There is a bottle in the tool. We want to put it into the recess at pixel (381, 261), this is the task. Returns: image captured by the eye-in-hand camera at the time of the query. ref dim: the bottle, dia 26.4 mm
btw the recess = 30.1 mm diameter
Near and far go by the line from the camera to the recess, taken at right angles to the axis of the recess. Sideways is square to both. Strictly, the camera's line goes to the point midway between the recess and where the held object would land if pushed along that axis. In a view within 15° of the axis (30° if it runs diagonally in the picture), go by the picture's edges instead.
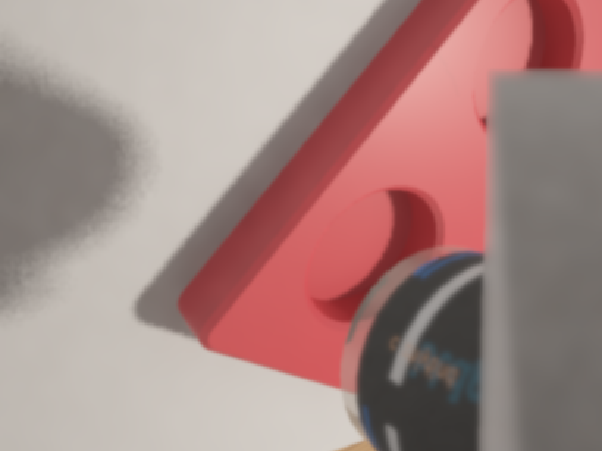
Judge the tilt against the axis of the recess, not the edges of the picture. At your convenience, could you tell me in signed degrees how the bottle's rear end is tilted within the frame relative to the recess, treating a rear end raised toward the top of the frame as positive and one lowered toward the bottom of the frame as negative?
+10°

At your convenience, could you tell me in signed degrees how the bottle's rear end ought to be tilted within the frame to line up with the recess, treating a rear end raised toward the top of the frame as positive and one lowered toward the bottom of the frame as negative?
-10°

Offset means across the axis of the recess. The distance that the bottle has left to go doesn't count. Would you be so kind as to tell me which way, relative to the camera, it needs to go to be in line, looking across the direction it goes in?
Away from the camera

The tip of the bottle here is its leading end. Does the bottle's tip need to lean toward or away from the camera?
It needs to lean toward the camera.
